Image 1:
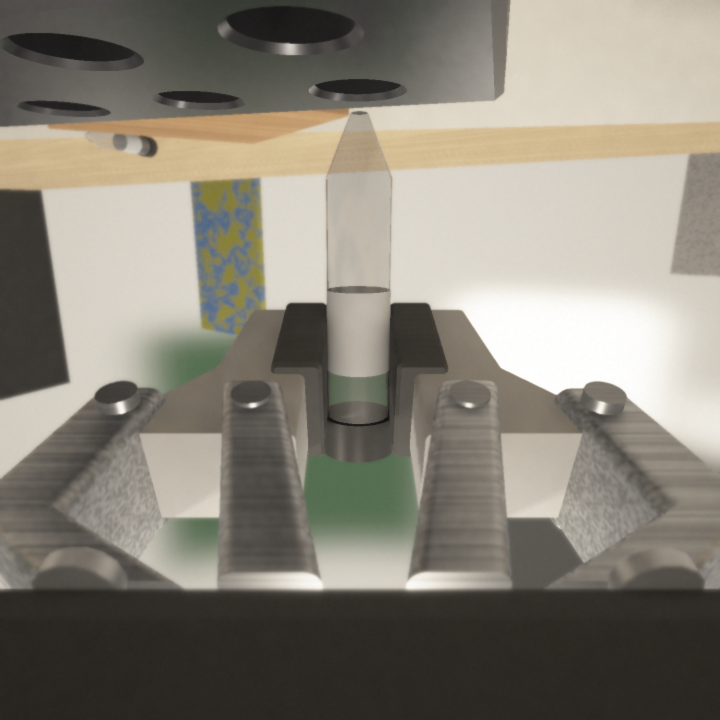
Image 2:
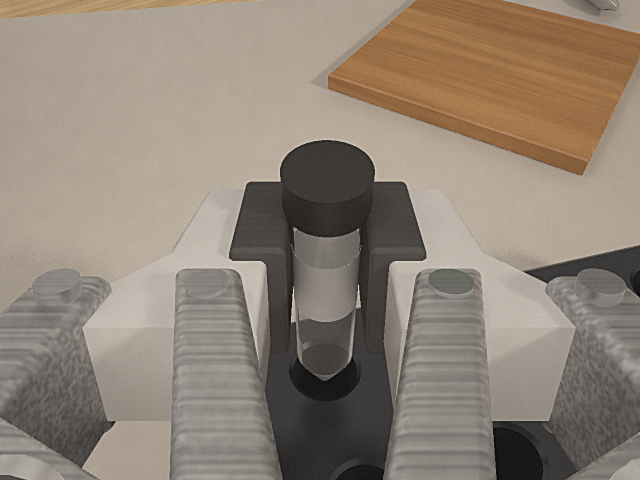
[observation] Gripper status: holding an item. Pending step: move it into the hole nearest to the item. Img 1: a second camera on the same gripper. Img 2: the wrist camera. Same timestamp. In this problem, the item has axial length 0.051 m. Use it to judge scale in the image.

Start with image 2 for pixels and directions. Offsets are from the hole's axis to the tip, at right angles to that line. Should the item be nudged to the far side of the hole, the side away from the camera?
Yes

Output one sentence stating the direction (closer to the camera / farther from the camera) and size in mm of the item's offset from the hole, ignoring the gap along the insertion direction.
The item is 3.6 mm closer to the camera.
